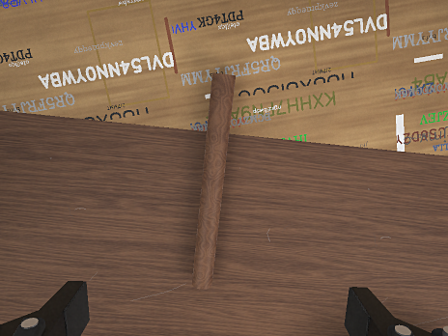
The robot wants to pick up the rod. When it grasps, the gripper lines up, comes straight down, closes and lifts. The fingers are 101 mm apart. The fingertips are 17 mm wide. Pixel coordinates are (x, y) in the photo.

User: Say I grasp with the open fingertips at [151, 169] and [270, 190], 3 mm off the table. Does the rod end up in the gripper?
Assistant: Yes
